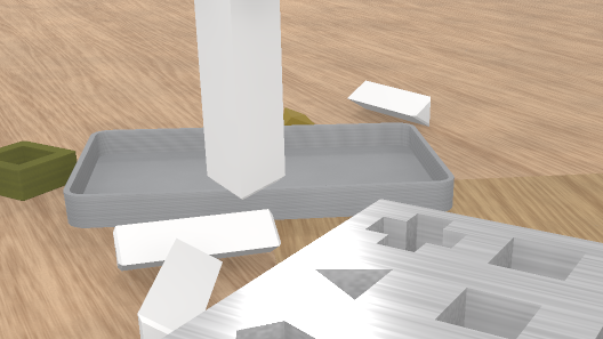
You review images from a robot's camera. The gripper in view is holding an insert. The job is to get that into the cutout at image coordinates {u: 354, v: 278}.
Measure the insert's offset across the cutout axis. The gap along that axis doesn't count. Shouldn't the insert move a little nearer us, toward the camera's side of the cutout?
No

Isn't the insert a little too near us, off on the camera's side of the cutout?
Yes

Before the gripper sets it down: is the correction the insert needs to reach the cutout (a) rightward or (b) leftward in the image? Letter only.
a

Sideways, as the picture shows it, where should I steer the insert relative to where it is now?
Further right
